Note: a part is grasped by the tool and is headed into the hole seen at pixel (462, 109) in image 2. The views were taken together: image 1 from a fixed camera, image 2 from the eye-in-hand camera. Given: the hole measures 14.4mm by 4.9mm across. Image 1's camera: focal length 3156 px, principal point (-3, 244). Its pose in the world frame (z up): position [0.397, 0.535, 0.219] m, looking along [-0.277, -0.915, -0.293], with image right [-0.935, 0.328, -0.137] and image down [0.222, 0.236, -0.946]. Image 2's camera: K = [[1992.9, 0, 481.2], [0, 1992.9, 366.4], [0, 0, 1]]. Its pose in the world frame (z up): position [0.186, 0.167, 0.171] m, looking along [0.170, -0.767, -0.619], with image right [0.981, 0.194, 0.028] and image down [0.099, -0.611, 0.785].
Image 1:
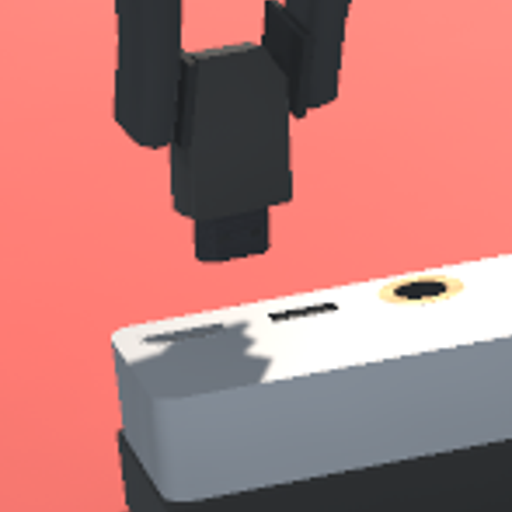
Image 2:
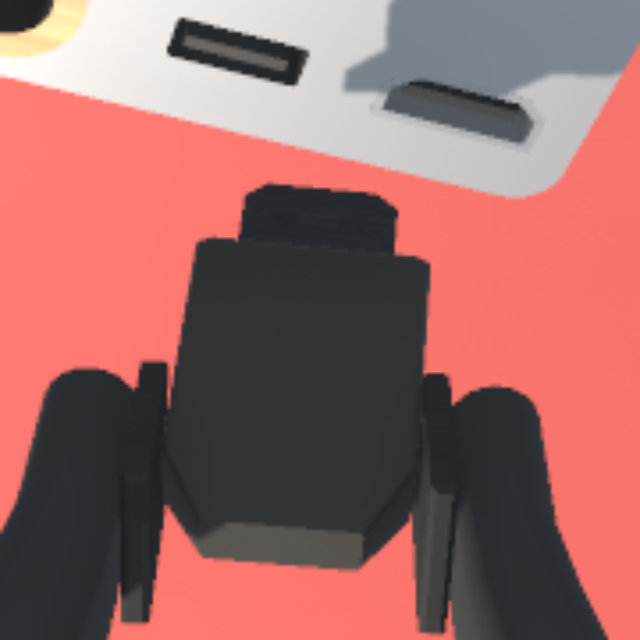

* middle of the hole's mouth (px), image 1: (185, 334)
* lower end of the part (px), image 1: (235, 255)
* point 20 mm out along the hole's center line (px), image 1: (171, 227)
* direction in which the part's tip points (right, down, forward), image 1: [0.07, 0.96, 0.28]
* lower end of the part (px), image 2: (321, 203)
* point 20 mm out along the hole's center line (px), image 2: (467, 268)
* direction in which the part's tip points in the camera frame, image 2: [0.03, -0.77, 0.63]
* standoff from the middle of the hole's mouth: 11 mm
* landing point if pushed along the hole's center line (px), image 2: (324, 118)
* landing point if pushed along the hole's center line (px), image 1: (242, 313)

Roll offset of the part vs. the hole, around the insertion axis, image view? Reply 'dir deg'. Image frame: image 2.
ccw 15

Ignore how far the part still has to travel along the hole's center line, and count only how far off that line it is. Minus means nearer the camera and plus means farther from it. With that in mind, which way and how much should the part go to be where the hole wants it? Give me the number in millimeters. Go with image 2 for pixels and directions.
-1 mm

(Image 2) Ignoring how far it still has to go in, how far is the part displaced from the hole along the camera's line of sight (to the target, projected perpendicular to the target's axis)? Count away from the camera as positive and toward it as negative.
+1 mm

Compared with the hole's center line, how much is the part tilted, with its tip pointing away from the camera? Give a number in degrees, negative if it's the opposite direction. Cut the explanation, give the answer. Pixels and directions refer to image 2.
1

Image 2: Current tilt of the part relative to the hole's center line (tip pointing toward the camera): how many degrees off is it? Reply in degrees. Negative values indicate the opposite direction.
-1

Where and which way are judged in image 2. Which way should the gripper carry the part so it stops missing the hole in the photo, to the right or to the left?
It should carry it to the right.

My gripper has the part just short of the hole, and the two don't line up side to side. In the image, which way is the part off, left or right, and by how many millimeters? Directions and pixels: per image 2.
Left, 13 mm

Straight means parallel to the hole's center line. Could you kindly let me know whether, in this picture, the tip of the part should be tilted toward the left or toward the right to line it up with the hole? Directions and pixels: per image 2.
The tip should be tilted toward the left.

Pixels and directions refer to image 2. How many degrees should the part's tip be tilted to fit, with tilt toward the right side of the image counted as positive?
-4°
